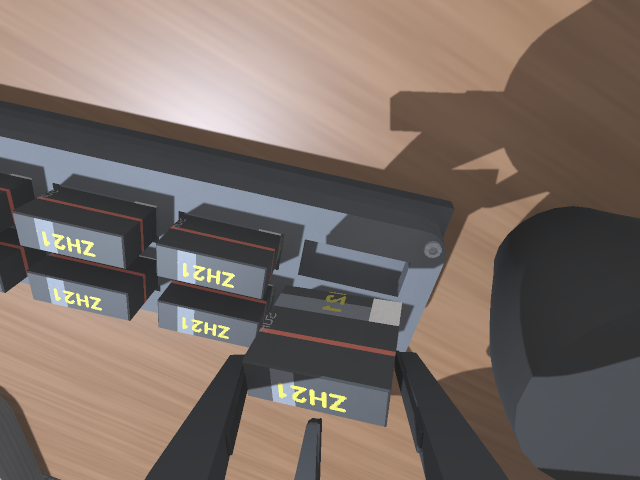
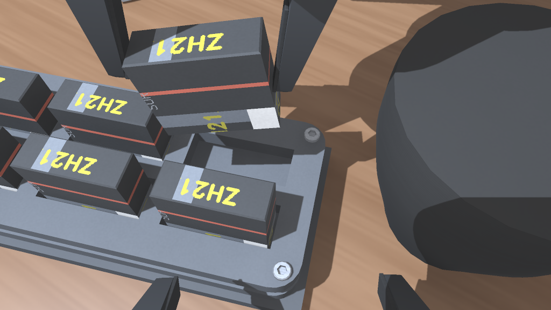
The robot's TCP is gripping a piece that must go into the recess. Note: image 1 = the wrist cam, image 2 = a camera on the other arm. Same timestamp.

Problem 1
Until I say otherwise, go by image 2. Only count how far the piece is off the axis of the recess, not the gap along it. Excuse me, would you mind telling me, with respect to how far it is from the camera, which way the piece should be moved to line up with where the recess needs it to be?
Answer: Nearer the camera

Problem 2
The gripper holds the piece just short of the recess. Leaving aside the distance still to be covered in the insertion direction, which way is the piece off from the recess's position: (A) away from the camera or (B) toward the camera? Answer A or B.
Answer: A

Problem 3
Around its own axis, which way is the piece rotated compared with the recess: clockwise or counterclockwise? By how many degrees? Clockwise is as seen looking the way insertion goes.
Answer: Counterclockwise, 12°

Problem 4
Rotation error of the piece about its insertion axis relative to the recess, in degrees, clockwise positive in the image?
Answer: -12

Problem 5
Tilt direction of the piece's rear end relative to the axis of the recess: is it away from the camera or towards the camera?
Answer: Away

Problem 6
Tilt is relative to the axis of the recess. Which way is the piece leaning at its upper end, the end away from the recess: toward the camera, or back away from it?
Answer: Back away from it

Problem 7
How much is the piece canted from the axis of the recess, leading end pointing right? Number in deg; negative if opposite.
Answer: +9

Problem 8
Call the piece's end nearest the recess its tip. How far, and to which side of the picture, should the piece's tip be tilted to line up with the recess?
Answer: 9° to the left
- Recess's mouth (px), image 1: [352, 268]
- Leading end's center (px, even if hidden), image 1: [341, 309]
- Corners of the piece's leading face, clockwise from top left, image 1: [287, 285], [400, 302], [397, 333], [289, 315]
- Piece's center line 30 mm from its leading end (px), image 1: [313, 391]
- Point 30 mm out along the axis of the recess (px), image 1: [348, 328]
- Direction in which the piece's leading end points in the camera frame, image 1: [0.26, -0.48, 0.84]
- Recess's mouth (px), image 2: [238, 157]
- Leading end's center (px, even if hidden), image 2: [225, 115]
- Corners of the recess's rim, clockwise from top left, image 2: [196, 130], [294, 149], [285, 186], [182, 165]
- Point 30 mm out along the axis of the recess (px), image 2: [230, 105]
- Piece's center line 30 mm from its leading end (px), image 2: [193, 42]
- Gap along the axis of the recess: 23.4 mm
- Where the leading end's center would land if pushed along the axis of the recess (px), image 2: [232, 154]
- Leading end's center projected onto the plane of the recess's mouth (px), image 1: [345, 265]

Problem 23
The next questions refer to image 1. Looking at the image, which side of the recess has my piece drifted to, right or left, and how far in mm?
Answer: Left, 2.4 mm
